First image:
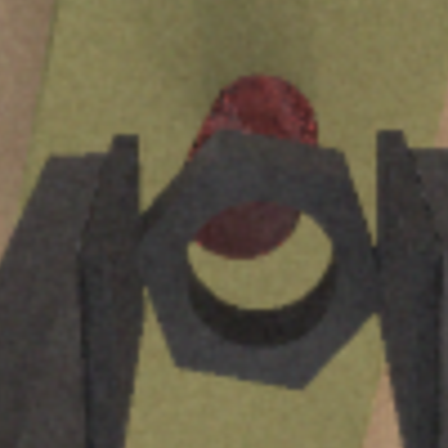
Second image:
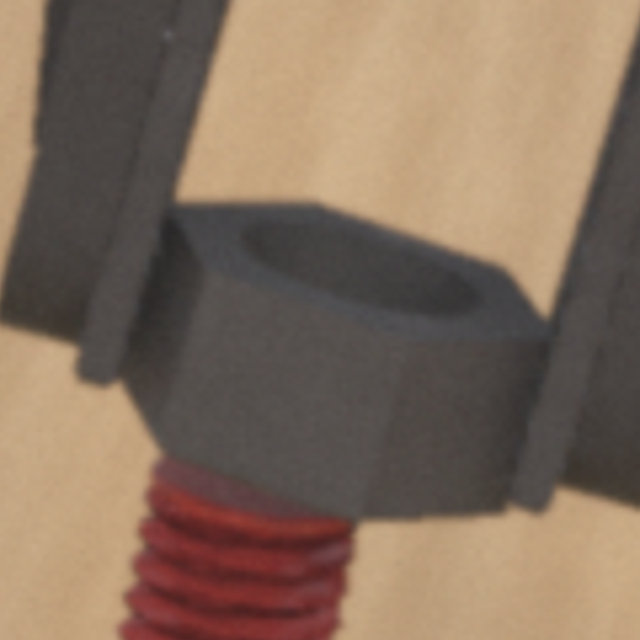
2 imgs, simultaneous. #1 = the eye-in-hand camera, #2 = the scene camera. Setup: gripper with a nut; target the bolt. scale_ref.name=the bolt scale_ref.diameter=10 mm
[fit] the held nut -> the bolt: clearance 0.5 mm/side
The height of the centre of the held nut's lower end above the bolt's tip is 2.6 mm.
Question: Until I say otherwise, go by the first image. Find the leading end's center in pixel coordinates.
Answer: (259, 240)
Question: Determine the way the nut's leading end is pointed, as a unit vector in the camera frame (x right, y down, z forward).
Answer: [0.01, -0.26, 0.97]
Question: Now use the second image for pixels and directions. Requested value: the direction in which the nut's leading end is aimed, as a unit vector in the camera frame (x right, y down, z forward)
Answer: [-0.24, 0.92, 0.32]
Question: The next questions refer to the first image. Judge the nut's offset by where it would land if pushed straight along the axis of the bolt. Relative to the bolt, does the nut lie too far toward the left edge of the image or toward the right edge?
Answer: It lies too far toward the right edge.
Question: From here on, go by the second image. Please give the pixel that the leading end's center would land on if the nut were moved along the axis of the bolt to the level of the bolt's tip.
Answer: (295, 505)
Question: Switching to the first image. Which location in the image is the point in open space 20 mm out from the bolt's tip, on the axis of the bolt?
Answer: (210, 284)
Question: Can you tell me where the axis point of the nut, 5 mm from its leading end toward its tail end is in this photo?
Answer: (260, 260)
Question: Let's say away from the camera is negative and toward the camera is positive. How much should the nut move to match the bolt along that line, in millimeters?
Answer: +1.6 mm
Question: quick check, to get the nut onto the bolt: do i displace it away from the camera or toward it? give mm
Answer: toward the camera, 1.6 mm
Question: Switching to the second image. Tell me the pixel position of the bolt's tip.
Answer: (258, 481)
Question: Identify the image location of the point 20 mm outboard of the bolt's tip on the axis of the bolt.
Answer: (344, 47)
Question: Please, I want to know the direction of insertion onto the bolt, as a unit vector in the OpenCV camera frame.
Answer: [-0.15, 0.94, 0.31]
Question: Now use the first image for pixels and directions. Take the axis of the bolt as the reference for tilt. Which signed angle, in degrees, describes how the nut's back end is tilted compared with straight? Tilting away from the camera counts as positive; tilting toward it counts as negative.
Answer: -1.5°
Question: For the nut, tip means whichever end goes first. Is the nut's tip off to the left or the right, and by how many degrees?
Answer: The left, 4.7°
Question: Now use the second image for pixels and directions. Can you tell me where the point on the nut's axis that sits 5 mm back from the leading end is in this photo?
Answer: (338, 342)
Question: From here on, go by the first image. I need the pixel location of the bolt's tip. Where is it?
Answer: (238, 200)
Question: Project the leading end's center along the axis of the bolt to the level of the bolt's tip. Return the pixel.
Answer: (262, 229)
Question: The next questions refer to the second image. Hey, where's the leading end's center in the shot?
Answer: (306, 448)
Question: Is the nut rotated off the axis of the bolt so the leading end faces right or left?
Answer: Left
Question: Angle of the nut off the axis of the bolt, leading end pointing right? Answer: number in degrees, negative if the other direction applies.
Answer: -4.9
